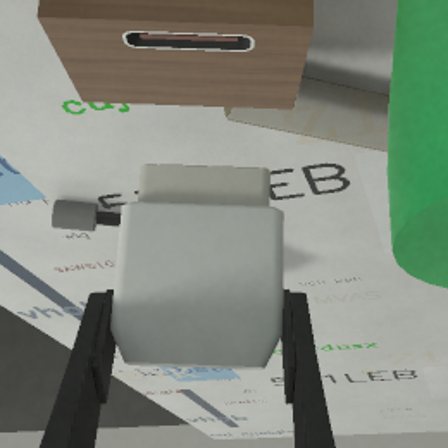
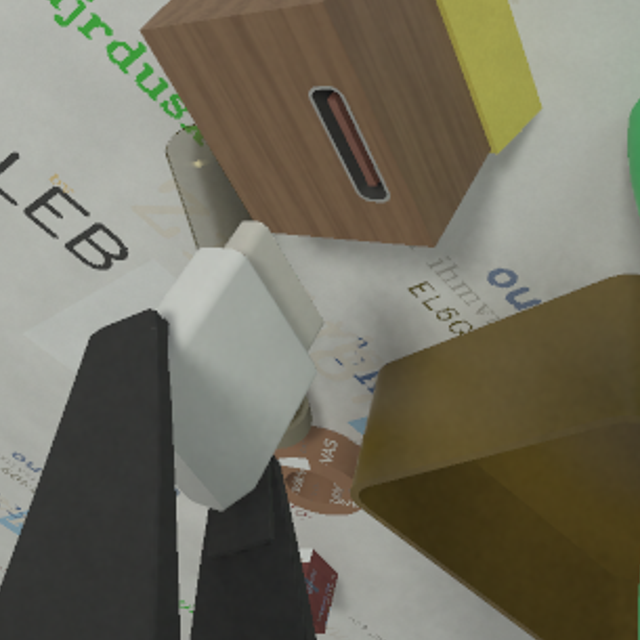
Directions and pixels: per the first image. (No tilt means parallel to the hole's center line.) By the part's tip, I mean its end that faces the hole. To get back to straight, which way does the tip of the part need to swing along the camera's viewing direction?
Toward the camera
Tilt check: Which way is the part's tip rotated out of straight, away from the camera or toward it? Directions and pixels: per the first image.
The tip is rotated 3° away from the camera.
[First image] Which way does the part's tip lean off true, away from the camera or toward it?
Away
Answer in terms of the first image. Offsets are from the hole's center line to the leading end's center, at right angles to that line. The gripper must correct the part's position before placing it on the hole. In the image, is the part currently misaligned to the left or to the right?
To the right
